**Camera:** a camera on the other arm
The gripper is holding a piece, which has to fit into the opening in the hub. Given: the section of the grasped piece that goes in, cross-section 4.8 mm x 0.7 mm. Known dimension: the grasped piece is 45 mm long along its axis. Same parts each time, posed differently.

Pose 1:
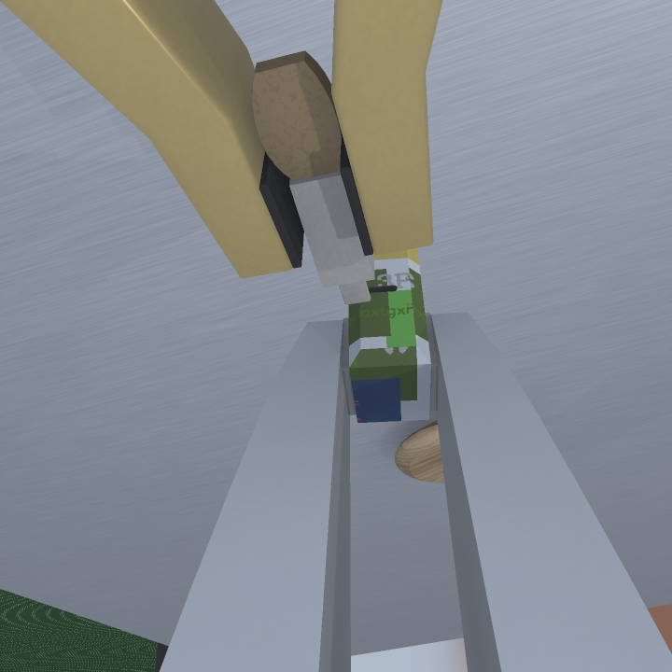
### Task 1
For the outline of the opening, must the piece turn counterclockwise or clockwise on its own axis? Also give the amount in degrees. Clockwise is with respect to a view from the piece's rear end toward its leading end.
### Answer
0°
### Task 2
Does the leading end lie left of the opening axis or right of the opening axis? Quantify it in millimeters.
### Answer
4.5 mm left
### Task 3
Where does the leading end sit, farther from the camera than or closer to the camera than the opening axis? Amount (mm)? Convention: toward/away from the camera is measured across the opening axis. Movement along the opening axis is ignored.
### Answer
3.0 mm closer
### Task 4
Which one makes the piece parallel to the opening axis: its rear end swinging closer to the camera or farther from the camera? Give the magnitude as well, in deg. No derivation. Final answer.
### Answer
0°

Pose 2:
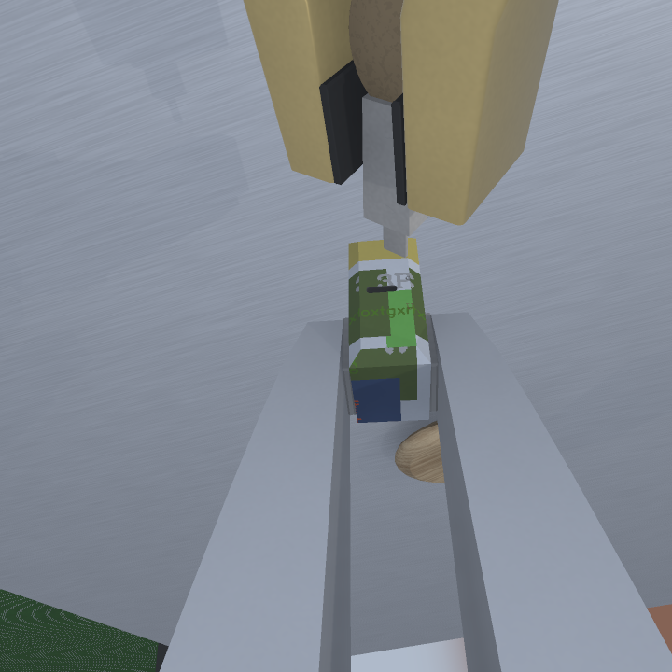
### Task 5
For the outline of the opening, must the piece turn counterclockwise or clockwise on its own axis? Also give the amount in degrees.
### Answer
37° counterclockwise
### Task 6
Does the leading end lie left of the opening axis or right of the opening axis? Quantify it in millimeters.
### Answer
2.8 mm right
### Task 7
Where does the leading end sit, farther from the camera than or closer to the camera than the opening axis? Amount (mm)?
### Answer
1.4 mm farther
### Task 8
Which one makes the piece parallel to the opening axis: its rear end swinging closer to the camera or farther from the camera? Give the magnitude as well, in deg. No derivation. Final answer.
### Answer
0°

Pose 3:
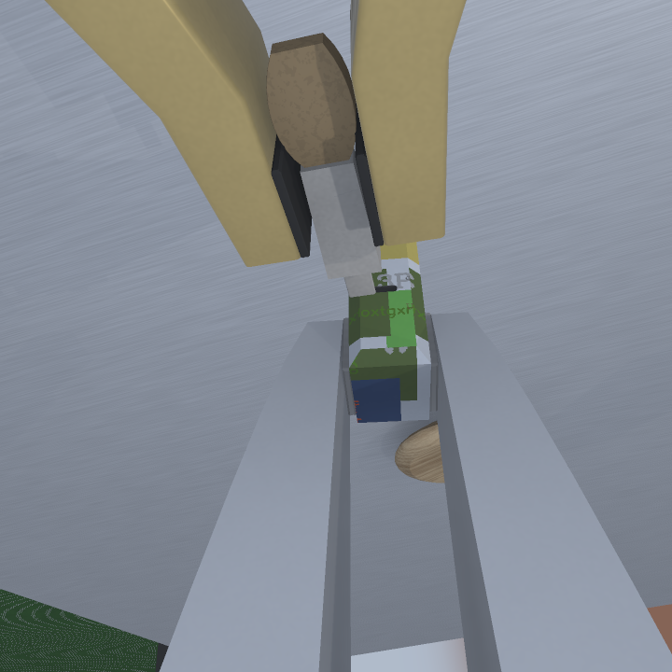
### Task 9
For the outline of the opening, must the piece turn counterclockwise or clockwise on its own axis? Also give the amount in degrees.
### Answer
0°
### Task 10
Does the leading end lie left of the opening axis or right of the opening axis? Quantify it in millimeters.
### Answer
3.6 mm left
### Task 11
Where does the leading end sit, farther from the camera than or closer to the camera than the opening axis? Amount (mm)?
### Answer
3.1 mm closer
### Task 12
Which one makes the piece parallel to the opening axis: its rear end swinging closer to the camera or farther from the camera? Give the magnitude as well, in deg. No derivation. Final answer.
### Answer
0°

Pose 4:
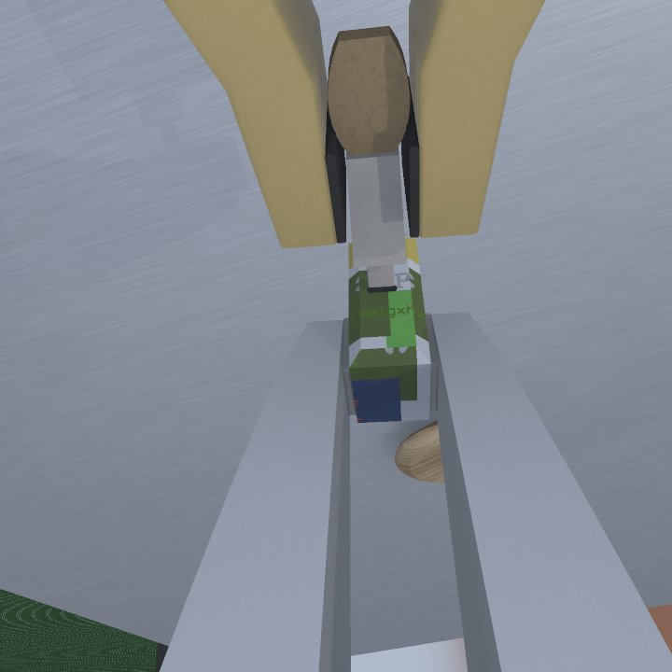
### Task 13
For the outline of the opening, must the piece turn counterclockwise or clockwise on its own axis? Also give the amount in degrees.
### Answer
0°
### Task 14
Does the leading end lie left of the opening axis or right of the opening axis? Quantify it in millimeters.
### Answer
0.0 mm
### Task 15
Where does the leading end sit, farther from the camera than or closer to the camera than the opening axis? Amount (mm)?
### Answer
0.0 mm
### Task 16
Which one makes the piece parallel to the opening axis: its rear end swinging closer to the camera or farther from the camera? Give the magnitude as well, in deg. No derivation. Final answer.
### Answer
0°

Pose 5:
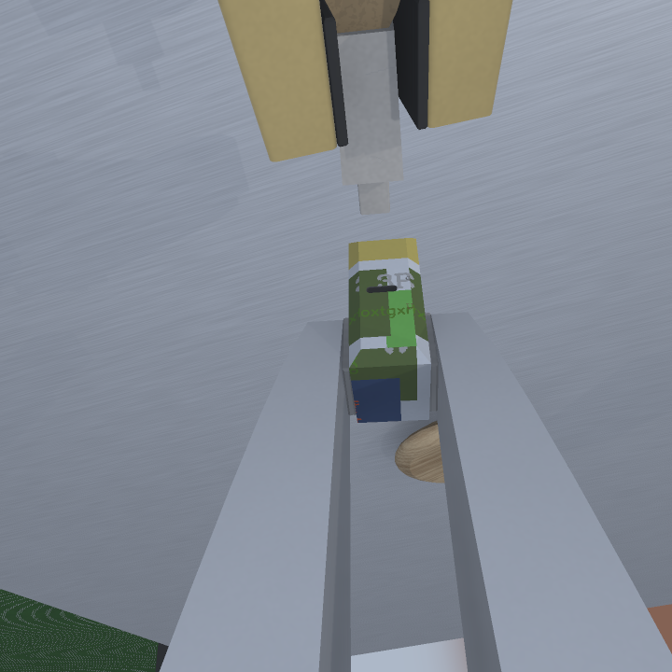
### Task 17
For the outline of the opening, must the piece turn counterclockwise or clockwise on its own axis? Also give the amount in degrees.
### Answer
0°
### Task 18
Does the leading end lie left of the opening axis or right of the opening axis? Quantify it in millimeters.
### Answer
0.2 mm left
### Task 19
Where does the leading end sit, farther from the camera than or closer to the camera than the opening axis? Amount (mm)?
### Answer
0.0 mm
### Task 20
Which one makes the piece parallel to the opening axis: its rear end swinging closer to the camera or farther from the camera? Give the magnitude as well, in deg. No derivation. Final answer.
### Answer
0°
